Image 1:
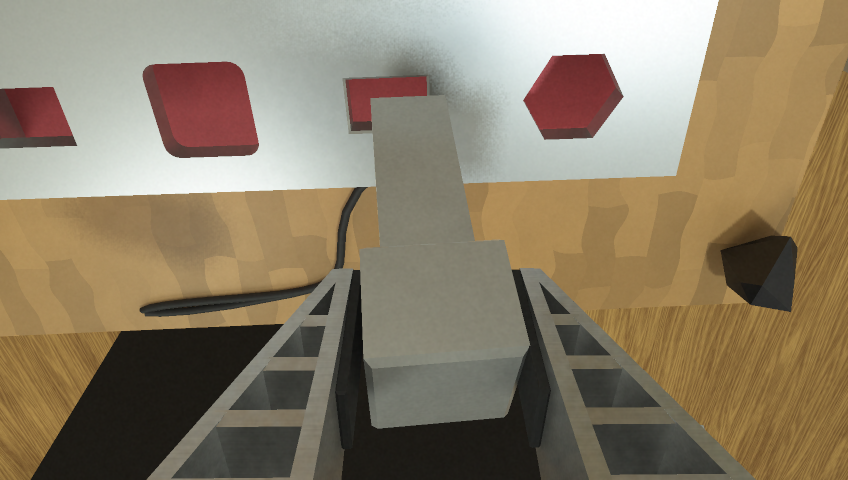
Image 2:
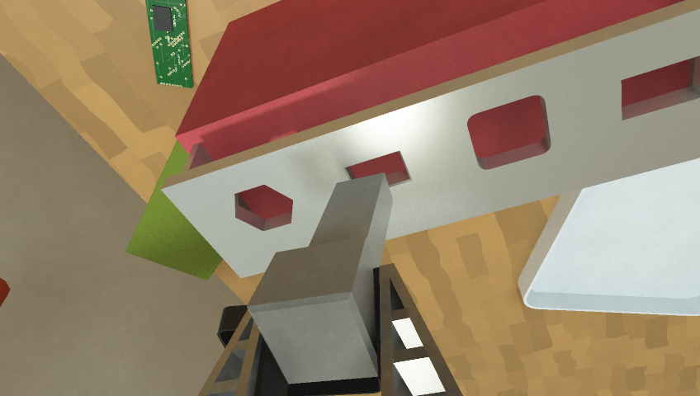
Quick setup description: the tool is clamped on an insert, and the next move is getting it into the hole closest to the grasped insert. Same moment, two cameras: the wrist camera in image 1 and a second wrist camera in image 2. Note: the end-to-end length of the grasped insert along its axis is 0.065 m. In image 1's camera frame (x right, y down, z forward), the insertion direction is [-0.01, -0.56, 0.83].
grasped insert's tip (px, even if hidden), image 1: (407, 113)
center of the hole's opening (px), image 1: (387, 105)
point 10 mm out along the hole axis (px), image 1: (385, 123)
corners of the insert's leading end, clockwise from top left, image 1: (374, 98), (440, 95), (439, 127), (375, 130)
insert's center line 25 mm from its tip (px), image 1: (418, 196)
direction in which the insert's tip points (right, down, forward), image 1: [-0.10, -0.76, 0.64]
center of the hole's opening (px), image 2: (378, 174)
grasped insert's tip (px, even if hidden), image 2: (365, 190)
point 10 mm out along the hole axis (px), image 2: (379, 195)
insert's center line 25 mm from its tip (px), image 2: (351, 234)
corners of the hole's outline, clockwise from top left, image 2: (345, 168), (398, 152), (410, 180), (358, 195)
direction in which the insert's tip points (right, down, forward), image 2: [0.18, -0.48, 0.86]
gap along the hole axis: 6 mm
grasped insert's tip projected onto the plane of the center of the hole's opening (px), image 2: (365, 178)
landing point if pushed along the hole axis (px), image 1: (407, 103)

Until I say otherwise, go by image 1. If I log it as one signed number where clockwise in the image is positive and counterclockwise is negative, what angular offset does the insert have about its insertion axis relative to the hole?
2°

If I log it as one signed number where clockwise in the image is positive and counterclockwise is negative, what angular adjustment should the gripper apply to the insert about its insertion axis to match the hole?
-2°

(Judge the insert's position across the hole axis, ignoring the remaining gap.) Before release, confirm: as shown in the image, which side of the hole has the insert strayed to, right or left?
Right

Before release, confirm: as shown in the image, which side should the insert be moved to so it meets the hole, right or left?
Left

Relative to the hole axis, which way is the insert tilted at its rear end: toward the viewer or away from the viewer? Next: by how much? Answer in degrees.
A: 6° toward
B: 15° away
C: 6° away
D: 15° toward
B

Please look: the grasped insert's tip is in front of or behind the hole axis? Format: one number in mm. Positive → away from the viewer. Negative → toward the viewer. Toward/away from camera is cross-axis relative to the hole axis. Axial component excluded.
-1

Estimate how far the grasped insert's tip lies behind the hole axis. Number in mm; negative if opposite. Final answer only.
-1

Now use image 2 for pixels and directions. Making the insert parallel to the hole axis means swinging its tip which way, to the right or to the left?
left

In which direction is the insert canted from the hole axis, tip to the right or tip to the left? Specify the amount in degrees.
right, 9°
